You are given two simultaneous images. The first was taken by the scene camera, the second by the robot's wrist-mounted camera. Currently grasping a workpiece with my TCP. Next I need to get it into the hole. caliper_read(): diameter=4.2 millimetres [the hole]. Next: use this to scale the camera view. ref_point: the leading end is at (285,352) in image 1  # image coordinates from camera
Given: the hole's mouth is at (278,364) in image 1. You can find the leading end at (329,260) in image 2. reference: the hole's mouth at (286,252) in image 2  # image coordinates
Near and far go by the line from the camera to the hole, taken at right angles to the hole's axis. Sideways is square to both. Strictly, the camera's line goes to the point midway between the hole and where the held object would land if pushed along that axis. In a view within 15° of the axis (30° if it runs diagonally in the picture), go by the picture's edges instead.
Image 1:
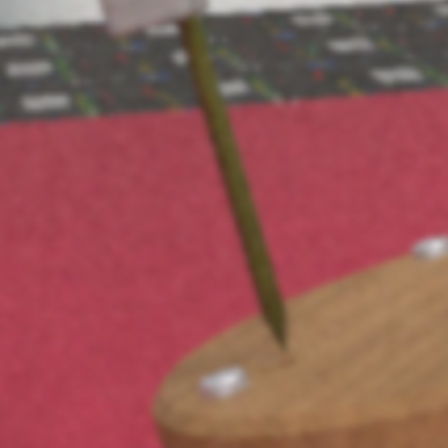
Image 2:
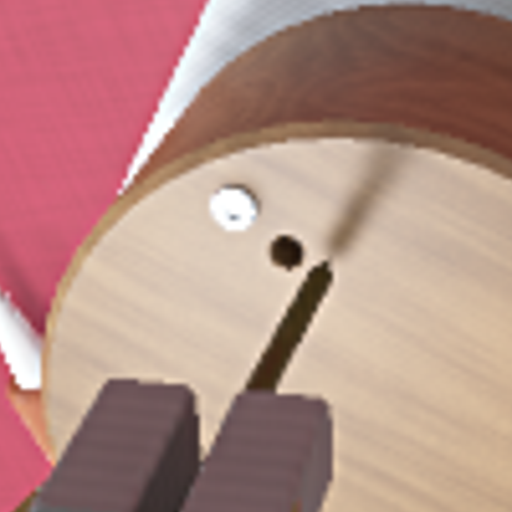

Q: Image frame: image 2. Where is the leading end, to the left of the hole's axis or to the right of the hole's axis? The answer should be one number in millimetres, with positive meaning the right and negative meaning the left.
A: 5.0
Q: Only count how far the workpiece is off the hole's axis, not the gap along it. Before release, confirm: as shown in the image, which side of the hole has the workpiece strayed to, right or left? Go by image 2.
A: Right
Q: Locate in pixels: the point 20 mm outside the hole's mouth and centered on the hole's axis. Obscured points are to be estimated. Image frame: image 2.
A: (245,334)
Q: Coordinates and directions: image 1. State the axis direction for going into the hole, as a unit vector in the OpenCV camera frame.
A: [0.28, 0.96, -0.03]
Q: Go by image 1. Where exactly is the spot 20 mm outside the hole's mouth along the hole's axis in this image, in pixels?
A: (230,199)
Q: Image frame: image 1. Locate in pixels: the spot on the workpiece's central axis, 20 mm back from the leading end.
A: (238,192)
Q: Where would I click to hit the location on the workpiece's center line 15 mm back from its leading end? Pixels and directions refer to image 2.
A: (296,321)
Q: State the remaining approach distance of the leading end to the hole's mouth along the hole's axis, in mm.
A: 0.2 mm
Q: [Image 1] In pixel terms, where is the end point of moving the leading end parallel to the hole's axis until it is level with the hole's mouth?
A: (286,353)
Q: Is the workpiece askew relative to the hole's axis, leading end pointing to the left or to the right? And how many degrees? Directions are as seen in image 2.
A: 2.1° right
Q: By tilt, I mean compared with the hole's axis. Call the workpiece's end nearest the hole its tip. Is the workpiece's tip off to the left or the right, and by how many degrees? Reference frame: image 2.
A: The right, 2.1°
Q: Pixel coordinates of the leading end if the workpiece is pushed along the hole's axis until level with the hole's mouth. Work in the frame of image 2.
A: (329,260)
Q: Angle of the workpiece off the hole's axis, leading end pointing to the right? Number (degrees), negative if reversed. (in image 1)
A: 0.2
